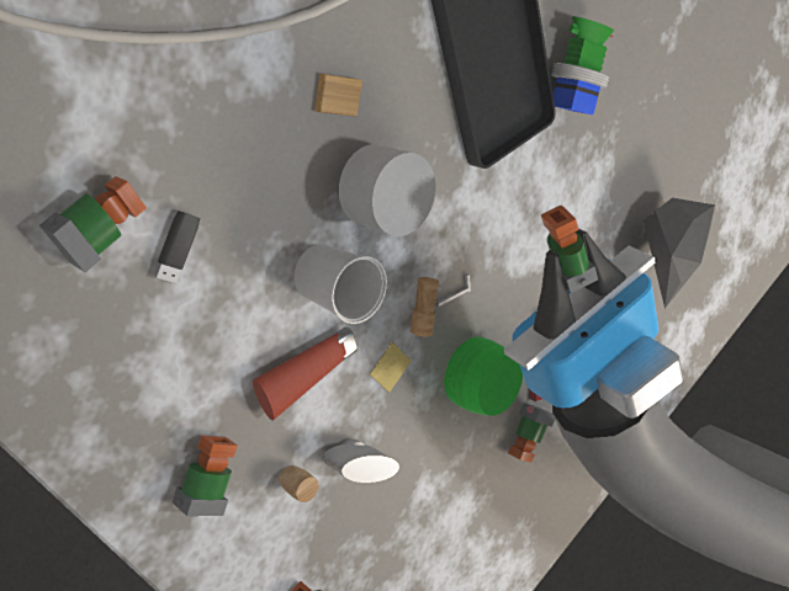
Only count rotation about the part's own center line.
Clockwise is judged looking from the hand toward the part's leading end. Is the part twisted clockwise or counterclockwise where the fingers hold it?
Counterclockwise
